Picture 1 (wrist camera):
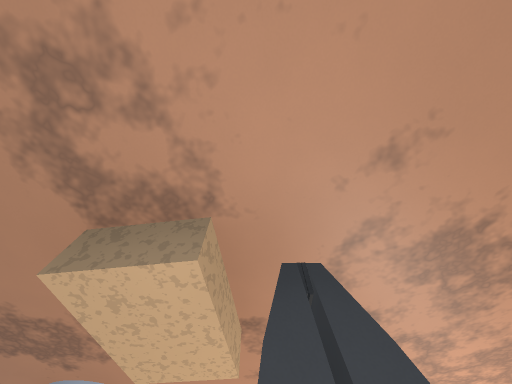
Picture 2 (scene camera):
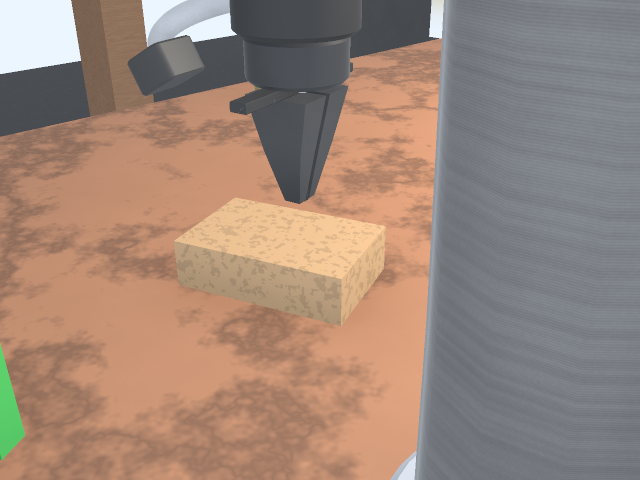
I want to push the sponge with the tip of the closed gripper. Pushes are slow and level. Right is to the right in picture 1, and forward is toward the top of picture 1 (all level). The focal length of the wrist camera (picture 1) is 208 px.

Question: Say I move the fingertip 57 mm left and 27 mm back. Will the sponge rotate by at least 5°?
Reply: No.

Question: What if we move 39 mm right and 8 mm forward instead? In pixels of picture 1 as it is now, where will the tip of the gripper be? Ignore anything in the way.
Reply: (391, 256)
